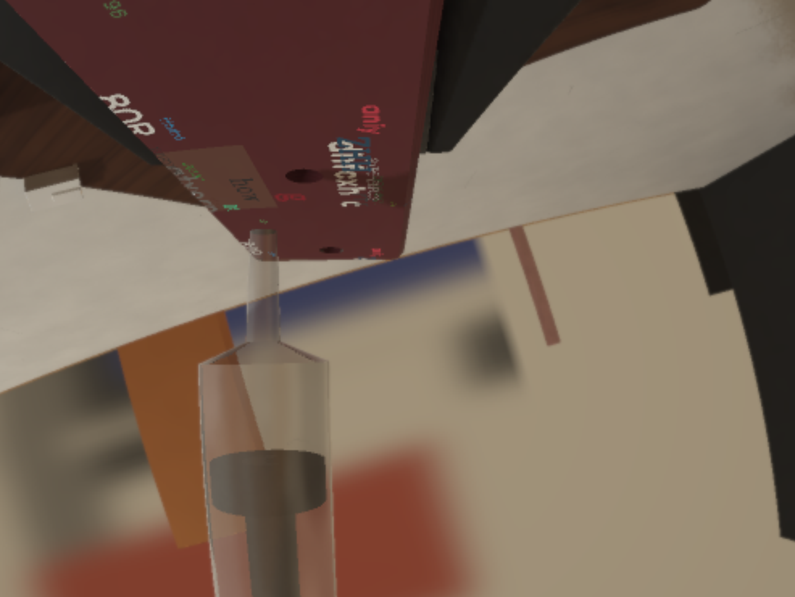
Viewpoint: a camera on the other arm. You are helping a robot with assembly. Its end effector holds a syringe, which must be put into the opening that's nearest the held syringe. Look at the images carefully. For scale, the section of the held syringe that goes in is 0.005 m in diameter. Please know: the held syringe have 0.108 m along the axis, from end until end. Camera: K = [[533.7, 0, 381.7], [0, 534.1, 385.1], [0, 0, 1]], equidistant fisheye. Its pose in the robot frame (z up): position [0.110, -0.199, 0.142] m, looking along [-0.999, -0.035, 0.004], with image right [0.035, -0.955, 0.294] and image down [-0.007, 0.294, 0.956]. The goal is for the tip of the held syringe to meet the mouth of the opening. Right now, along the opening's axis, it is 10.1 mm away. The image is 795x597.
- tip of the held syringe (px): (263,231)
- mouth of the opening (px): (304,176)
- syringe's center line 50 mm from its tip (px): (273,565)
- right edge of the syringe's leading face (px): (277,231)
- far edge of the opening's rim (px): (303,183)
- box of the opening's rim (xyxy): [285, 169, 323, 183]
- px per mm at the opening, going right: 6.4
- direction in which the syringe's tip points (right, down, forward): [-0.01, -1.00, -0.07]
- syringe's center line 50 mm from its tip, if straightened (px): (264,573)
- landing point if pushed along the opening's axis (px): (266,168)
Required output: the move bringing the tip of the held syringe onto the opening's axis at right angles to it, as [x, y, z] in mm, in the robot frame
[-3.5, -5.1, 1.6]
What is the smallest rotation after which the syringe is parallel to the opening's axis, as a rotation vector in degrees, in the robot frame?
[-1, 4, -1]
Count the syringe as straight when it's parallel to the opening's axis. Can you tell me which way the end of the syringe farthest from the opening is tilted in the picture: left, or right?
Right
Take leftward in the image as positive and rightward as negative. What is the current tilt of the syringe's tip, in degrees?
2°
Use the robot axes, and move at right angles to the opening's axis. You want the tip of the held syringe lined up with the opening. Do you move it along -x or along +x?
-x
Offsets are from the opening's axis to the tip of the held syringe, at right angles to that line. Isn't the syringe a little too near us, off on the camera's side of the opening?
Yes
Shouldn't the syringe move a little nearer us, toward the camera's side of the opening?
No
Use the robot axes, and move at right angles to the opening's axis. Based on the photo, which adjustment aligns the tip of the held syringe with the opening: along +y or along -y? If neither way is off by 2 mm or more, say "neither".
-y
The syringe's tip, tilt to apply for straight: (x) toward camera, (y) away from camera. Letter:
y
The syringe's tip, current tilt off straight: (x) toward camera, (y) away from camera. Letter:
x
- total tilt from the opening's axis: 4 deg
